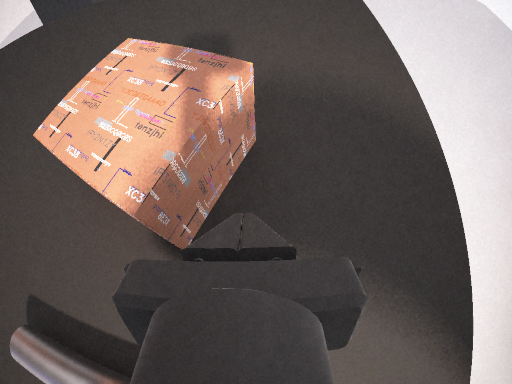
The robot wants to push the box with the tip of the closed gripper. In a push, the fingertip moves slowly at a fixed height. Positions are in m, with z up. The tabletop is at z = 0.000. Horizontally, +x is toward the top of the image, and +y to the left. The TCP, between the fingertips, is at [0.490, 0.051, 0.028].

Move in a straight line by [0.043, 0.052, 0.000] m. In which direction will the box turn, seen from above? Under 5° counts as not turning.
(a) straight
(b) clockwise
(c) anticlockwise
a

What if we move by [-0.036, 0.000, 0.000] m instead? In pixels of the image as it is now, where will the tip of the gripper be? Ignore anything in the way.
[243, 274]

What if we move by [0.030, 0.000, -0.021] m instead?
[246, 192]

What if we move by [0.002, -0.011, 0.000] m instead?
[260, 217]

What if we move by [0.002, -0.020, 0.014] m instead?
[275, 210]
